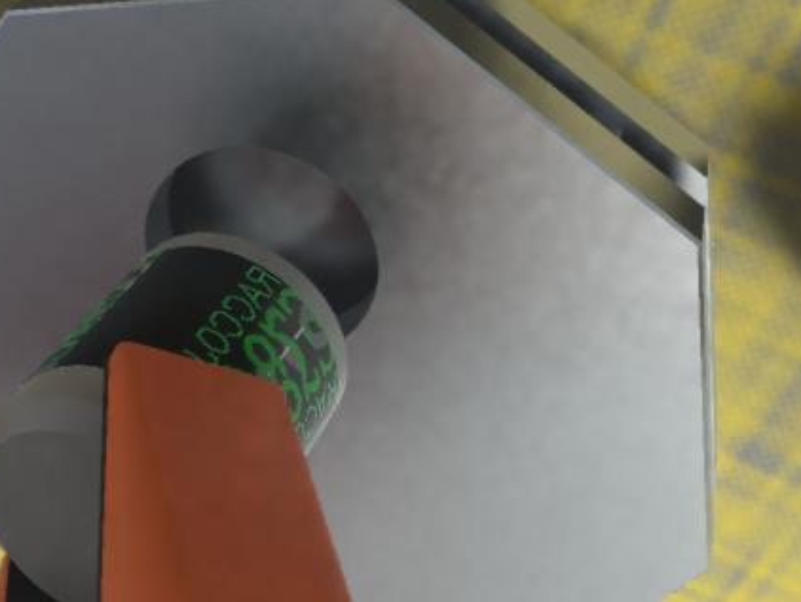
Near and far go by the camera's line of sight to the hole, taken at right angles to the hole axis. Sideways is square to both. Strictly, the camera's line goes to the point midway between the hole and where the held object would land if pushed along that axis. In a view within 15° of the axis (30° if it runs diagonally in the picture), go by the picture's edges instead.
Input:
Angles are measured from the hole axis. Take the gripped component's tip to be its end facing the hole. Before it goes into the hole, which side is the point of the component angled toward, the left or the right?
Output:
It's angled toward the right.

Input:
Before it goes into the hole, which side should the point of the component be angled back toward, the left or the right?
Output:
It should be angled back toward the left.

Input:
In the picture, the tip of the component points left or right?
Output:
right

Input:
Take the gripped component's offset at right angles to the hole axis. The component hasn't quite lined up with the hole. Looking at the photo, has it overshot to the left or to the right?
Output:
It has overshot to the right.

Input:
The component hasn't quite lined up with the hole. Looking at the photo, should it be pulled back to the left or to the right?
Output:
It should be pulled back to the left.

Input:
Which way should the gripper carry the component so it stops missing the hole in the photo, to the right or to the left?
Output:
It should carry it to the left.

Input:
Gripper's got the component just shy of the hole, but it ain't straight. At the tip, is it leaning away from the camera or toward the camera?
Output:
Toward

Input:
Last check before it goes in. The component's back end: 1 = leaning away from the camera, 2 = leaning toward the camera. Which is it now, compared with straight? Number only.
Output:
1

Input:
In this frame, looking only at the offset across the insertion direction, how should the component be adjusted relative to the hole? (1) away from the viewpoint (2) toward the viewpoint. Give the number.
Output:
2
